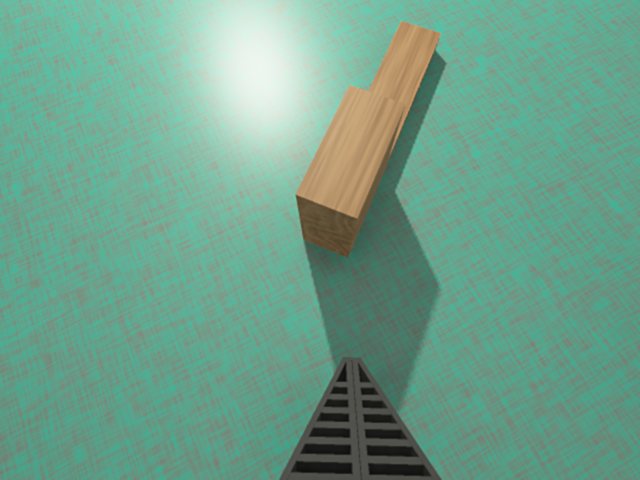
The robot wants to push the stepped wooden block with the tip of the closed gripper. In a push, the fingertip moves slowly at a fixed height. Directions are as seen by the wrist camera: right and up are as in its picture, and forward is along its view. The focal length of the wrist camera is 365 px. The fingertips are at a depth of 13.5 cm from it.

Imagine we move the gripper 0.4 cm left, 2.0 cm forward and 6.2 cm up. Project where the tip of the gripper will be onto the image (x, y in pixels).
(336, 206)

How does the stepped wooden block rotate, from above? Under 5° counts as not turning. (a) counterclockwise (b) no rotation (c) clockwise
b

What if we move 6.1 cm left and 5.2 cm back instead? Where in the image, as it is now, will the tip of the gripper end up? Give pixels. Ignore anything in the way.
(102, 447)
